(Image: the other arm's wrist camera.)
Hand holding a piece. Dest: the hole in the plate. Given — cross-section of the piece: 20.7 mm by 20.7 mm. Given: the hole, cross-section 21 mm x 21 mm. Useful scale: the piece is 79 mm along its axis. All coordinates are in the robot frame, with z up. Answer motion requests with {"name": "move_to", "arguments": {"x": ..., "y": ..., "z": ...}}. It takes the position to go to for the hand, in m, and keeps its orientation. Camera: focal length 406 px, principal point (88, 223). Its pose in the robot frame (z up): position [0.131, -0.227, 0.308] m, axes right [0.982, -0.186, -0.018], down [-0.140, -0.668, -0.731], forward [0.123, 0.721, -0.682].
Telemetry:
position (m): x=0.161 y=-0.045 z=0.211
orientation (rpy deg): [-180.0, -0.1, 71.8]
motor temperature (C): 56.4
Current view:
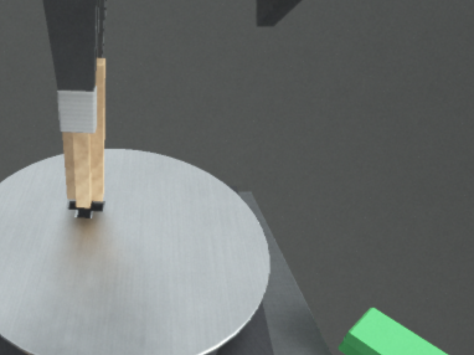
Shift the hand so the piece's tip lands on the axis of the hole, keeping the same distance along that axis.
{"name": "move_to", "arguments": {"x": 0.161, "y": -0.045, "z": 0.211}}
